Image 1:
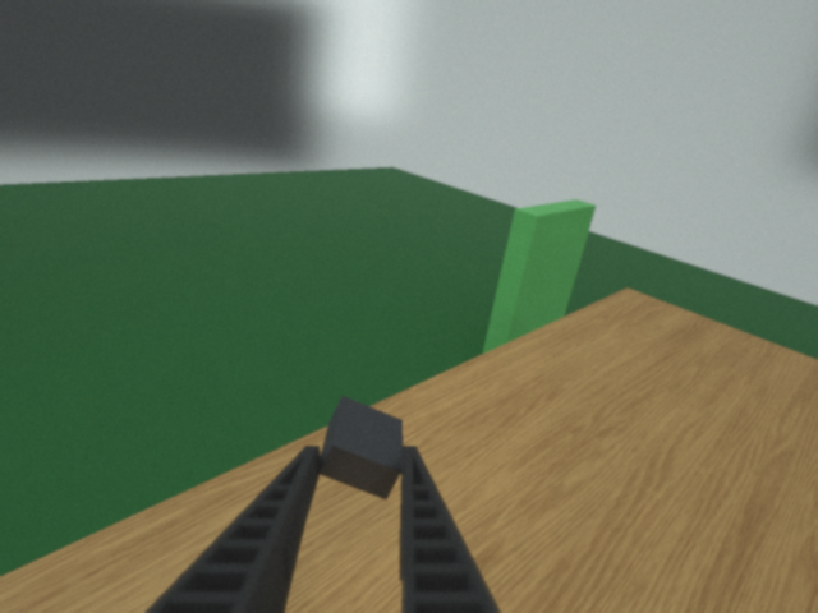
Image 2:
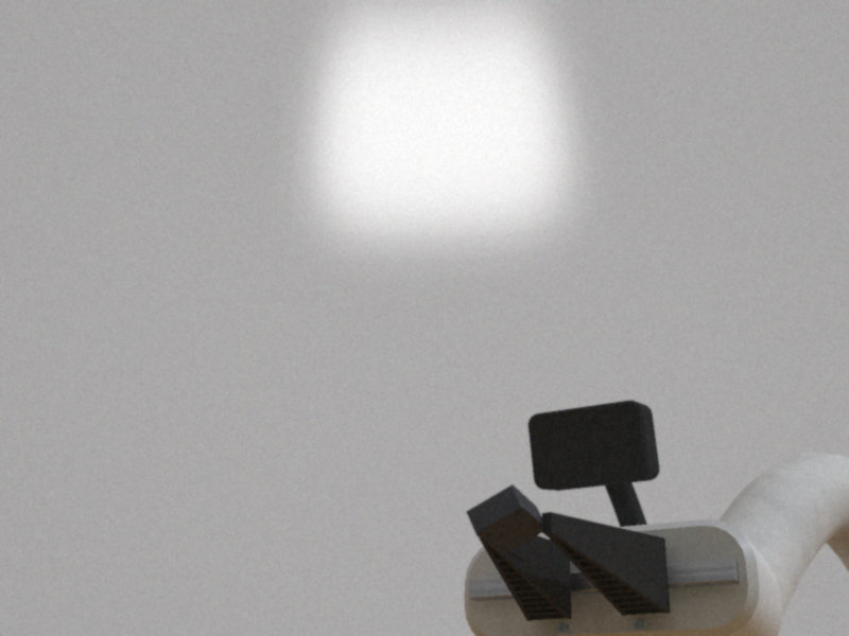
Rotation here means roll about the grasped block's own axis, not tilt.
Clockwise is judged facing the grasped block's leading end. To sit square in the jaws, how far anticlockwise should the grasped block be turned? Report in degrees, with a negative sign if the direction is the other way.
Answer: -25
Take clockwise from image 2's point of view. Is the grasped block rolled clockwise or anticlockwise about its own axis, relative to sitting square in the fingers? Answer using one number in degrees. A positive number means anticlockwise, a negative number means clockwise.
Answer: 25
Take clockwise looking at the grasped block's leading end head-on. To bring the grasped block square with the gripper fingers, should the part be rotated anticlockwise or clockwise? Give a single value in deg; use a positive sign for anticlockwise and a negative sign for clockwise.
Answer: -25
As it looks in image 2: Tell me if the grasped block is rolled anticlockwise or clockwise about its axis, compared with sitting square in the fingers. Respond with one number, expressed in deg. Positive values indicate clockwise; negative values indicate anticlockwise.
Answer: -25
